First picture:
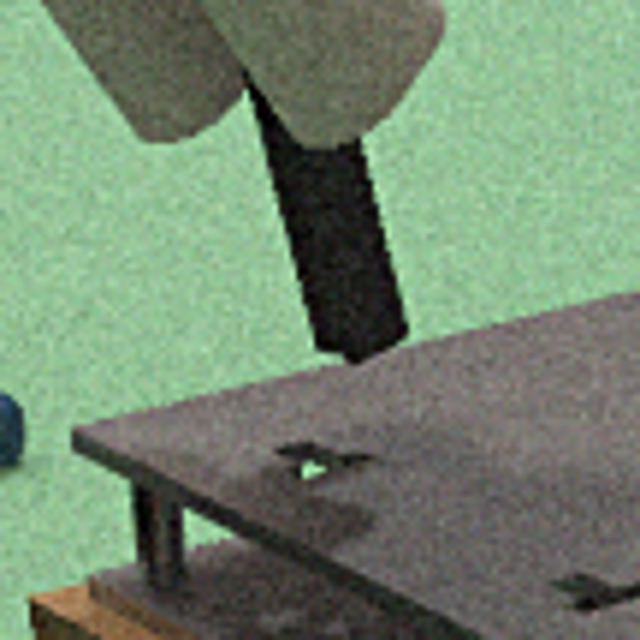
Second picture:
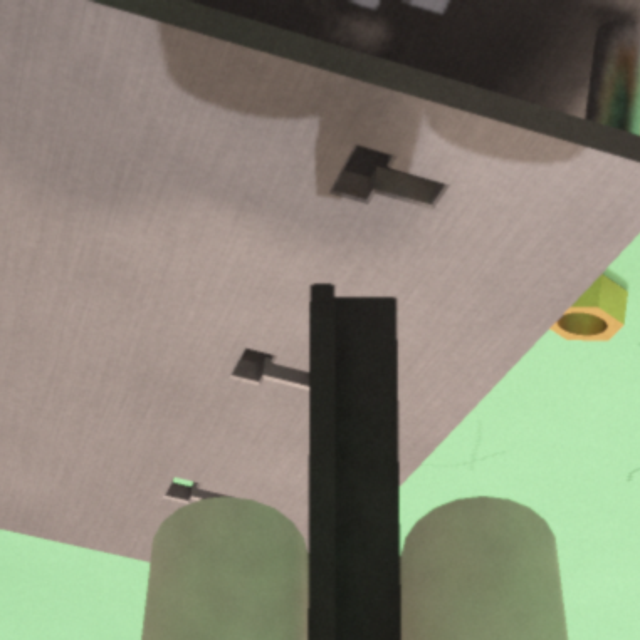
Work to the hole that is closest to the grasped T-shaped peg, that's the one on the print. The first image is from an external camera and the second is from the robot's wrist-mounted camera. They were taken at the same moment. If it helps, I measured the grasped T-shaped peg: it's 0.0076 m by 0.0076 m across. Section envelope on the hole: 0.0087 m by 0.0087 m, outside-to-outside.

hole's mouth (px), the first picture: (314, 455)
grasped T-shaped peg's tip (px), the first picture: (357, 351)
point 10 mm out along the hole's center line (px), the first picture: (305, 354)
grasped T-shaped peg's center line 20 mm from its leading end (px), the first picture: (304, 145)
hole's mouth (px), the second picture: (391, 183)
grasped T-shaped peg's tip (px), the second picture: (353, 302)
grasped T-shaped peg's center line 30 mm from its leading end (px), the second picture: (355, 619)
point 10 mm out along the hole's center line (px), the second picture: (375, 286)
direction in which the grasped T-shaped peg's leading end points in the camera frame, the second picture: [-0.01, -0.94, 0.34]
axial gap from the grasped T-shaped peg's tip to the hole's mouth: 9.3 mm
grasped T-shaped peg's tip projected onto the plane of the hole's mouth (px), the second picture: (369, 209)
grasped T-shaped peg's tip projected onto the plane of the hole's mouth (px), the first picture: (365, 445)
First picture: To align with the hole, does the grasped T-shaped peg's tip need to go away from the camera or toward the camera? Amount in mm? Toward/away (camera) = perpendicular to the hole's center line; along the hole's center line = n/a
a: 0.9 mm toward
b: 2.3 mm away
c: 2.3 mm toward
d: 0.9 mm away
c
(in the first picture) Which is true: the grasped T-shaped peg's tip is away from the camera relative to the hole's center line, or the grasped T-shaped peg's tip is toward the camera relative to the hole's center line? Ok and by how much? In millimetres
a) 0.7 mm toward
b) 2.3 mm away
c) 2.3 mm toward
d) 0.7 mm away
b
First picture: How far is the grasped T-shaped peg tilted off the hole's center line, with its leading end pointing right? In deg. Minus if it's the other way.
10
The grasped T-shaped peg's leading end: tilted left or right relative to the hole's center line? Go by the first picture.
right
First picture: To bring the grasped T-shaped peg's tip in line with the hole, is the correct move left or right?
left
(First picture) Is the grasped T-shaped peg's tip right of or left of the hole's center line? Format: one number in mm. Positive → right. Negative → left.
4.9
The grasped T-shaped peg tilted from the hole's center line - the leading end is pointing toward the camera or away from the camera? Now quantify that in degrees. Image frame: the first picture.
toward, 3°
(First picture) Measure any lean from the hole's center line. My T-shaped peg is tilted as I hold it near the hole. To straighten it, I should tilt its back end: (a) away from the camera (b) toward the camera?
b
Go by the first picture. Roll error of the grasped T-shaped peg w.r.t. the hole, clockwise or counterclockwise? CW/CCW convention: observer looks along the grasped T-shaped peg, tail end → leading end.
counterclockwise
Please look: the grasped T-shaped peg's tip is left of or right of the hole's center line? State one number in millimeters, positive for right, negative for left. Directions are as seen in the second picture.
-1.6
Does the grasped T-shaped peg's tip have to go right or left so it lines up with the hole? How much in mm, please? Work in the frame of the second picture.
right, 1.6 mm
